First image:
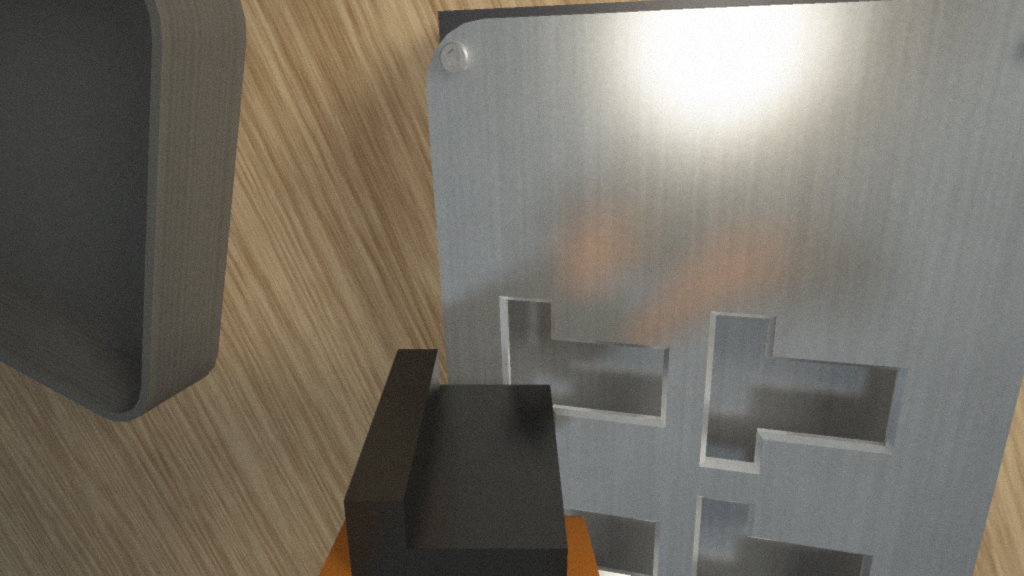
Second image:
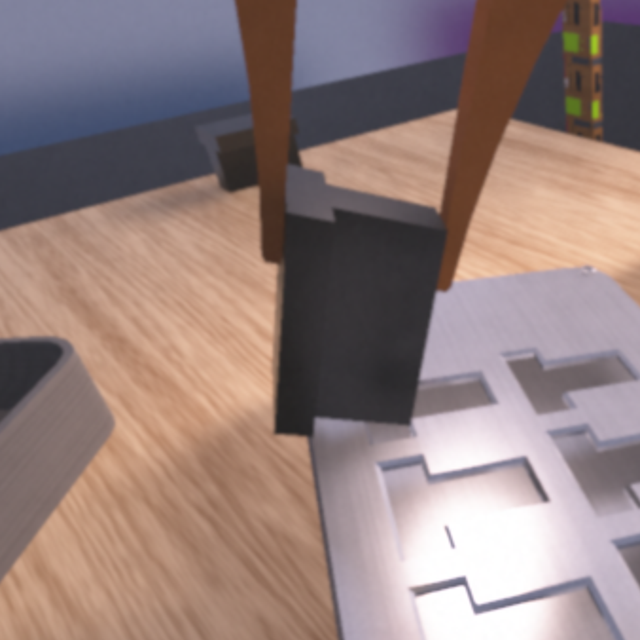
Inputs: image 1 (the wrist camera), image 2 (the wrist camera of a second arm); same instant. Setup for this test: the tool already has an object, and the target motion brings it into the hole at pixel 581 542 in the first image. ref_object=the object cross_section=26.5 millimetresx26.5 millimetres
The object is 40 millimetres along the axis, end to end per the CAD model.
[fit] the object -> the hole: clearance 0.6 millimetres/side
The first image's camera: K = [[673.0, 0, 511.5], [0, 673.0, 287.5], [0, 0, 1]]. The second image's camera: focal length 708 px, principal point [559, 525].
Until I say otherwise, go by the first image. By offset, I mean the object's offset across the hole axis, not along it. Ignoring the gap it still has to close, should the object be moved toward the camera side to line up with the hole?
No
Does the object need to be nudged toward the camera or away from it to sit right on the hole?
Away from it
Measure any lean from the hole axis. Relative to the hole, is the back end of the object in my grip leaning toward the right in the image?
Yes
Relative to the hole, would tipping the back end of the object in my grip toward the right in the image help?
No
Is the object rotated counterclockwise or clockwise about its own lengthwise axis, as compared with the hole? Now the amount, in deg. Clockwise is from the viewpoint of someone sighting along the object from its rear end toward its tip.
2° clockwise
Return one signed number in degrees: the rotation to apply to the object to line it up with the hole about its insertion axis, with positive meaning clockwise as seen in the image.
-2
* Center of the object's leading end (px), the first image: [475, 415]
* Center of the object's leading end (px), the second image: [342, 404]
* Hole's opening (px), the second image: [464, 492]
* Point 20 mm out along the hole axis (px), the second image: [456, 401]
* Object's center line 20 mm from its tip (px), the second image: [353, 312]
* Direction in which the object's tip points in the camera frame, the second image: [-0.28, 0.77, 0.58]
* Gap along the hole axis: 6 mm
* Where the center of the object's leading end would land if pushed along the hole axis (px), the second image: [346, 426]
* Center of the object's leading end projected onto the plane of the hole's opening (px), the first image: [485, 400]
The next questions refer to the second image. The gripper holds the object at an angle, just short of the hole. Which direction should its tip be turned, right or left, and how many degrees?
Right, 16 degrees
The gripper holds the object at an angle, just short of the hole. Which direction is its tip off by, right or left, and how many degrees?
Left, 16 degrees
